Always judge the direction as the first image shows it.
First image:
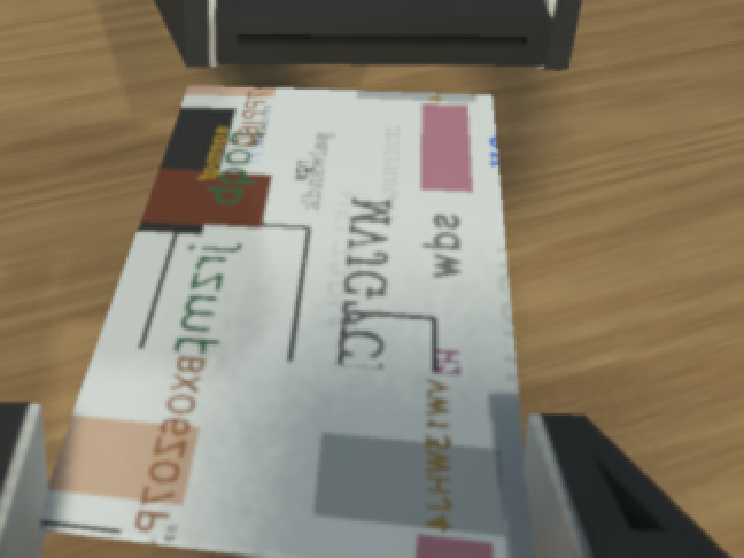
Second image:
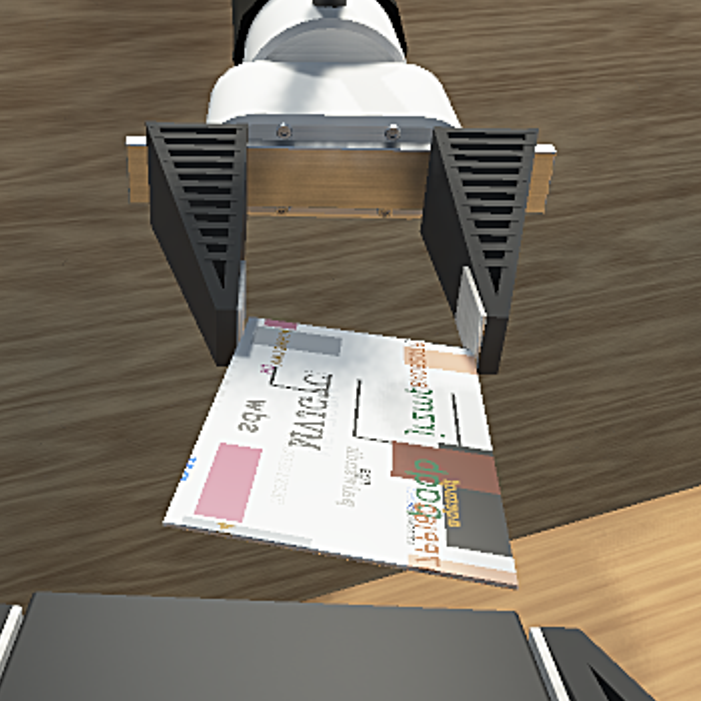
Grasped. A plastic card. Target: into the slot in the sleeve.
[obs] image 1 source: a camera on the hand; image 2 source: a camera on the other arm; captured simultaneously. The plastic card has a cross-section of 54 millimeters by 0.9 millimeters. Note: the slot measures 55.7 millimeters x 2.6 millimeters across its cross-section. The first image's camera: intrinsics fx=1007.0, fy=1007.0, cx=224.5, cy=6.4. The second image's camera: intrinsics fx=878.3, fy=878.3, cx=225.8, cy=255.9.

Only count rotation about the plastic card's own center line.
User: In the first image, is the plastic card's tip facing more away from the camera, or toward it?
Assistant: away
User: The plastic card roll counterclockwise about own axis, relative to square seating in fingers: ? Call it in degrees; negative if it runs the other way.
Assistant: 4
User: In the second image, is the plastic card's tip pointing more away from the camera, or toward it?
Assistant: toward
